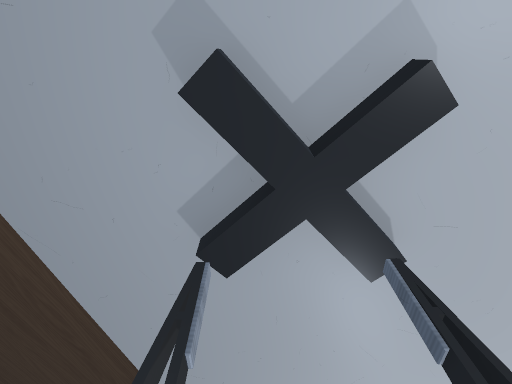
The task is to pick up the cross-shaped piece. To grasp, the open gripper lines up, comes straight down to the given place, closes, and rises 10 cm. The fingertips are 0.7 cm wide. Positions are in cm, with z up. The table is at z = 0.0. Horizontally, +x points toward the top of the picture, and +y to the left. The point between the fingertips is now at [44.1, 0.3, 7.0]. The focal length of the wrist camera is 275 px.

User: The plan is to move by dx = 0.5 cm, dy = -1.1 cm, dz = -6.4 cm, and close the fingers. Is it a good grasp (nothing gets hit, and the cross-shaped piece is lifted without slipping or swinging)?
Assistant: Yes

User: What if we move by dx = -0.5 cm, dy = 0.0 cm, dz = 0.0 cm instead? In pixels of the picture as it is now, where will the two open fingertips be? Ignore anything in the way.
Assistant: [211, 277] and [381, 274]

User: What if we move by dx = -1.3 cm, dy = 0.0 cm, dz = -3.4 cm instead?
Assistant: [221, 242] and [352, 239]
